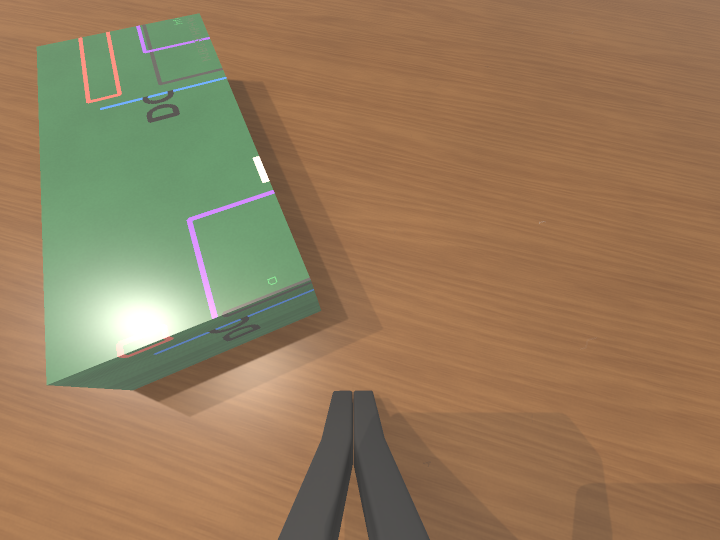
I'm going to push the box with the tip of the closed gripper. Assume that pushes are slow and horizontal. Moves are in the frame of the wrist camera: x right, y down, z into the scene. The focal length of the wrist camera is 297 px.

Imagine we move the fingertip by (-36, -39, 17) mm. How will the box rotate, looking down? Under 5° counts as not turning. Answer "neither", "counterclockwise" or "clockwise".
neither

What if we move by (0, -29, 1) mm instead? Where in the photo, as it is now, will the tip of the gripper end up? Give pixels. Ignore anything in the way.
(353, 320)

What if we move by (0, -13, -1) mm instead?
(352, 366)
